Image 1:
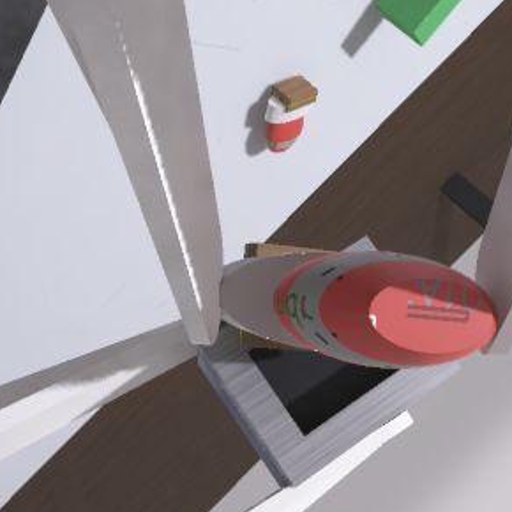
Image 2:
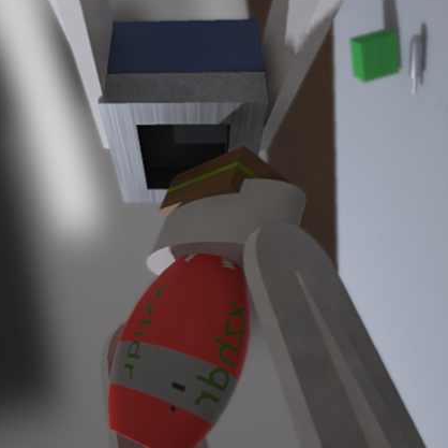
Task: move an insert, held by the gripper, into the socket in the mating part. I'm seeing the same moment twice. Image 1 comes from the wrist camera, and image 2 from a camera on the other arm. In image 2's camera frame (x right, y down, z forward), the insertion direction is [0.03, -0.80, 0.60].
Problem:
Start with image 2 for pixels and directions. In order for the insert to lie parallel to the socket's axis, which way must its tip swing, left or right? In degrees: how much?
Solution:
Left, 21°
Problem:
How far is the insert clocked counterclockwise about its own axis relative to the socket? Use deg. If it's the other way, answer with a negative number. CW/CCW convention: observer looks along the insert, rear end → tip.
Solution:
-37
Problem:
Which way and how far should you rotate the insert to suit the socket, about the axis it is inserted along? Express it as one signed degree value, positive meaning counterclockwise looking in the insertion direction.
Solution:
+37°
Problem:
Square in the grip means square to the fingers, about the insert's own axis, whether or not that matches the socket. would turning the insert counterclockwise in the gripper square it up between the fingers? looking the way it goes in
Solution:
yes
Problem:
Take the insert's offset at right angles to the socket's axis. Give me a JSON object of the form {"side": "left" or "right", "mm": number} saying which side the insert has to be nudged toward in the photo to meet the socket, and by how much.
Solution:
{"side": "left", "mm": 11.1}
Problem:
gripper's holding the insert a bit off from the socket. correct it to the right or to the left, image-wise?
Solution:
to the left
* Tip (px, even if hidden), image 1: [304, 298]
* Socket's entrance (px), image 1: [332, 355]
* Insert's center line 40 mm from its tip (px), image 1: [401, 311]
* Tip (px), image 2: [237, 183]
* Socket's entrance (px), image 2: [184, 160]
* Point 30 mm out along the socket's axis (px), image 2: [183, 301]
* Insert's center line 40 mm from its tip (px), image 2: [164, 383]
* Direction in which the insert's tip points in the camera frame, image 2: [0.38, -0.75, 0.54]
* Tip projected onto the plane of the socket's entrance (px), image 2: [236, 160]
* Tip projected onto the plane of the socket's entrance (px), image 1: [300, 306]
